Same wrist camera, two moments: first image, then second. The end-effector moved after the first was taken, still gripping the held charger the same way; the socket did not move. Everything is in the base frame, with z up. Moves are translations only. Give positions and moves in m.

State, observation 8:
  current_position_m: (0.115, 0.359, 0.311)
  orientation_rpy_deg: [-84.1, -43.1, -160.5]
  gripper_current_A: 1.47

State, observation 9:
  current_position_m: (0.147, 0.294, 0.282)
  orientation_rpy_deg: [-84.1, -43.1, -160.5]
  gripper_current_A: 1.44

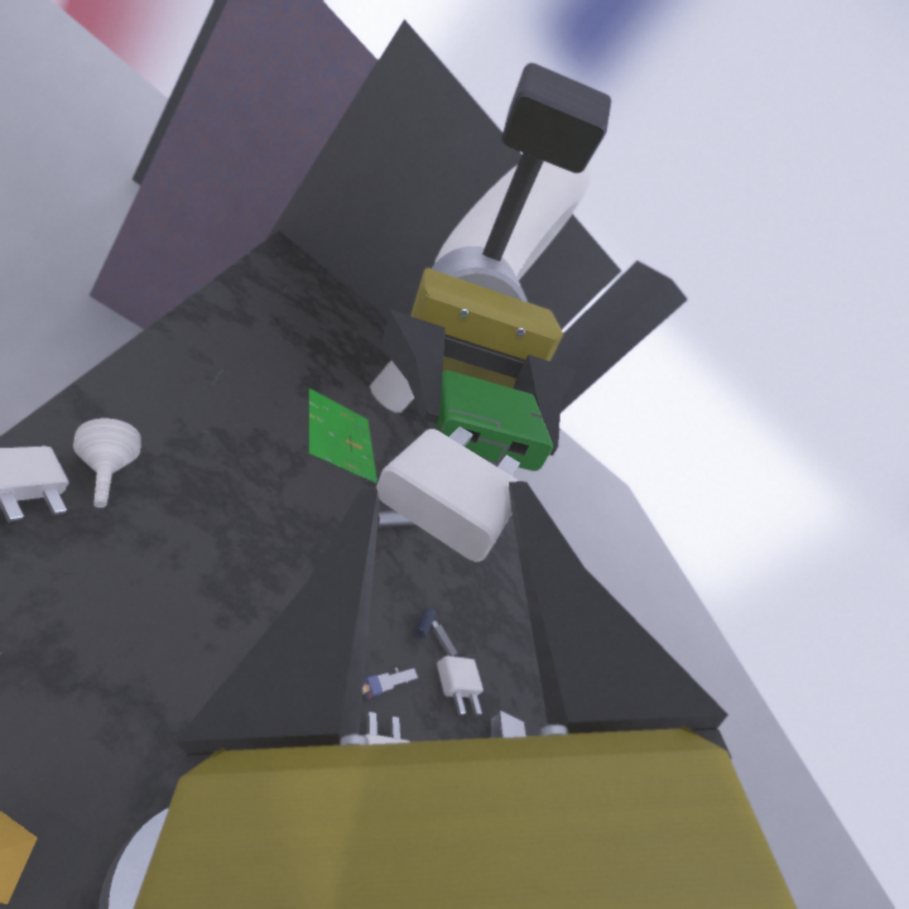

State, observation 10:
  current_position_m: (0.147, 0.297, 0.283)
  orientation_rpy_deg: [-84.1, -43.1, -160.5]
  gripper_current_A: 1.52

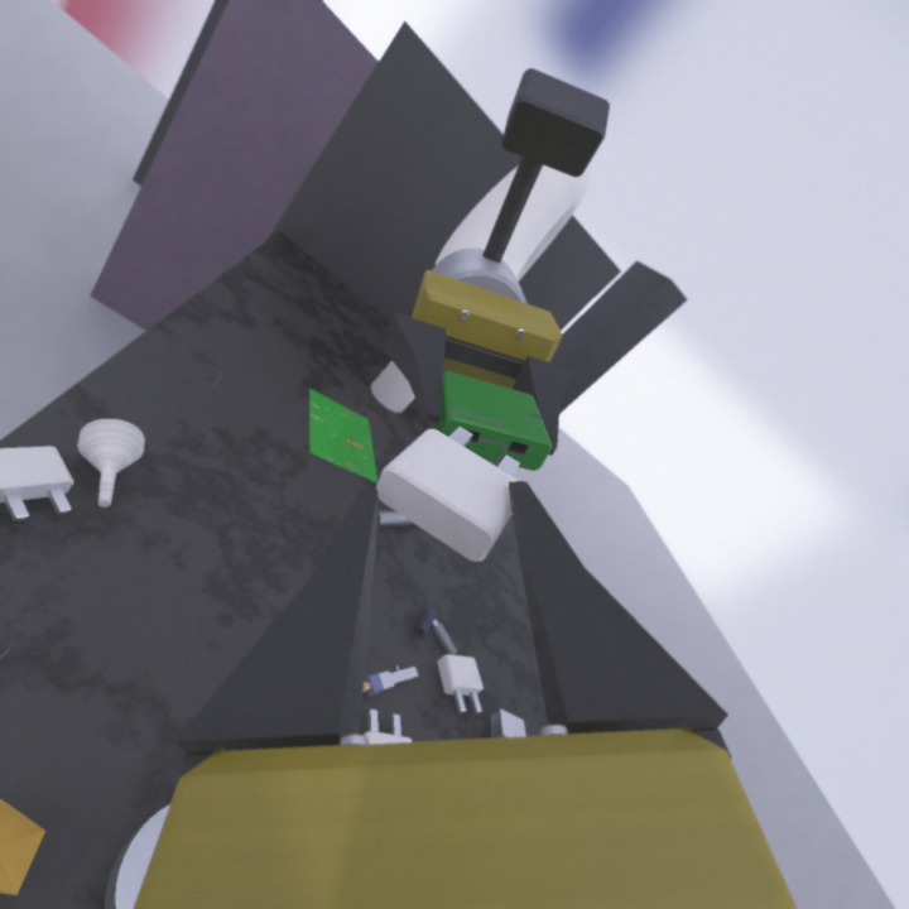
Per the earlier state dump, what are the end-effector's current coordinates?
(0.147, 0.297, 0.283)
